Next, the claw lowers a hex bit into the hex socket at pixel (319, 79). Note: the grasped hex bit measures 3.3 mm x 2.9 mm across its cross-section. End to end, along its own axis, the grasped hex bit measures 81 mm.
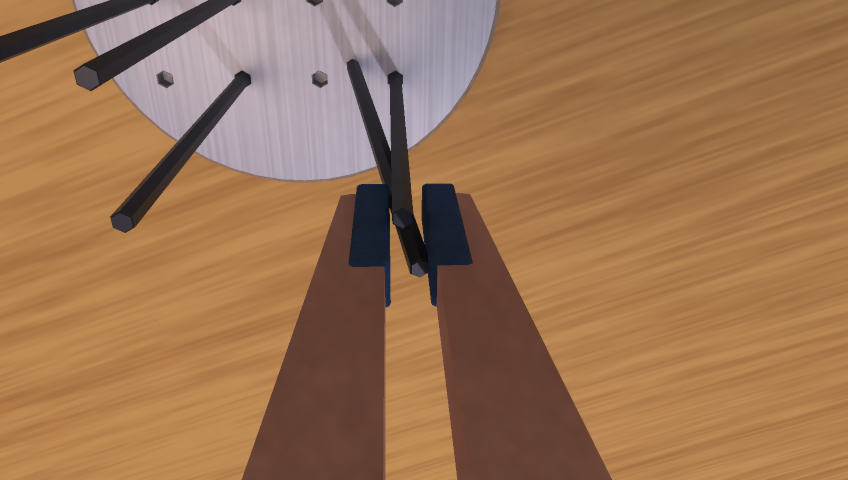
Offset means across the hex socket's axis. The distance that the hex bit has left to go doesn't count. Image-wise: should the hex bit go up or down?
Down
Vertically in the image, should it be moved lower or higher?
Lower
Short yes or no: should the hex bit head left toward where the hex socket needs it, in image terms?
Yes
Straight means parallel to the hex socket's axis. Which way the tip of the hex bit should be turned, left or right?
It should be turned to the right.
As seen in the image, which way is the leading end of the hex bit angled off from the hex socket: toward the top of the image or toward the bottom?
top
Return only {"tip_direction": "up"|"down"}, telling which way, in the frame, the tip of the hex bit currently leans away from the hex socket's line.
{"tip_direction": "up"}
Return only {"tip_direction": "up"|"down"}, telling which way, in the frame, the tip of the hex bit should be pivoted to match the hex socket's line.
{"tip_direction": "down"}
